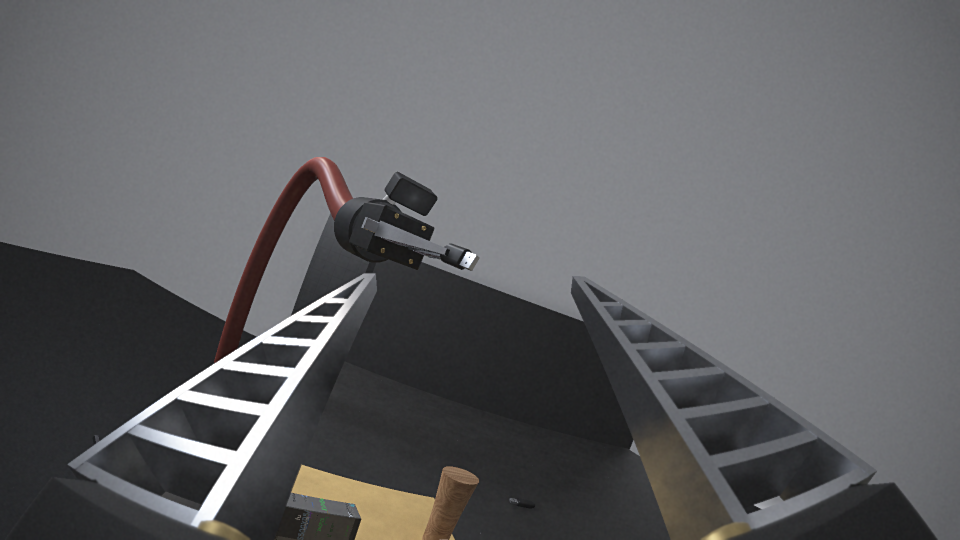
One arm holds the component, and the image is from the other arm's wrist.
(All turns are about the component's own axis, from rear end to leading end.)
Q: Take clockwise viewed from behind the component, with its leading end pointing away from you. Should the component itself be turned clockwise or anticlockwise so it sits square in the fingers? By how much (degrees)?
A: Clockwise, 11°
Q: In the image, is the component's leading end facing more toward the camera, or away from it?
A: Toward
